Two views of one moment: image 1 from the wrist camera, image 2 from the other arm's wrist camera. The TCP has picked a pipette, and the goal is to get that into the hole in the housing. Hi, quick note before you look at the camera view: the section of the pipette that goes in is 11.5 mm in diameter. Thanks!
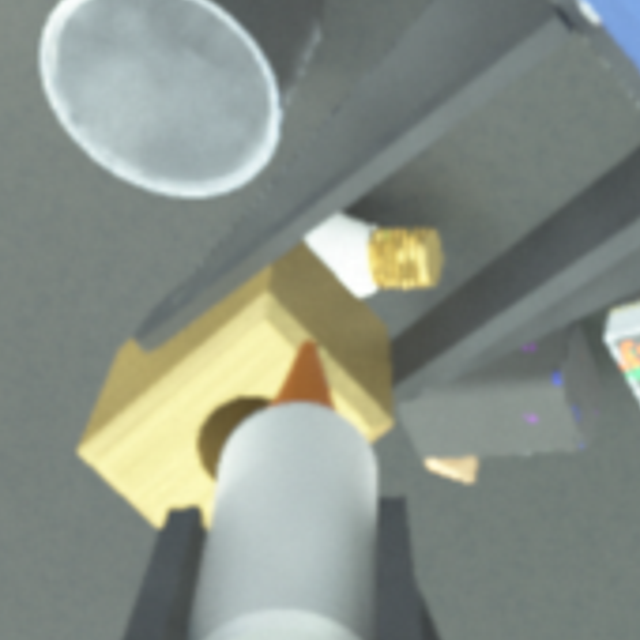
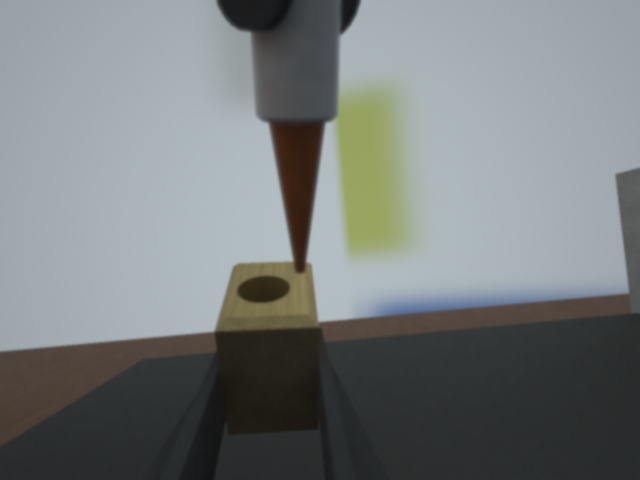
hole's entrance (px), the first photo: (252, 445)
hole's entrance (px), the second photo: (263, 288)
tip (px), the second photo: (300, 271)
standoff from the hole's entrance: 16.8 mm
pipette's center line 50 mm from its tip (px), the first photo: (292, 547)
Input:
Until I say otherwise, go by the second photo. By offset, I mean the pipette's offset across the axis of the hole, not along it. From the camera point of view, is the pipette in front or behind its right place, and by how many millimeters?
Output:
In front, 21.5 mm
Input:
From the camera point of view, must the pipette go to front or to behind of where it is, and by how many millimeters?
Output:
To behind, 21.5 mm
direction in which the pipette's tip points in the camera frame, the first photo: [-0.09, -0.27, 0.96]
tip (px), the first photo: (308, 347)
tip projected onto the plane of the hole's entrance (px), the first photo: (312, 302)
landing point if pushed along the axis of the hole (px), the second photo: (301, 330)
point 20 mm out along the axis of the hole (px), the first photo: (241, 513)
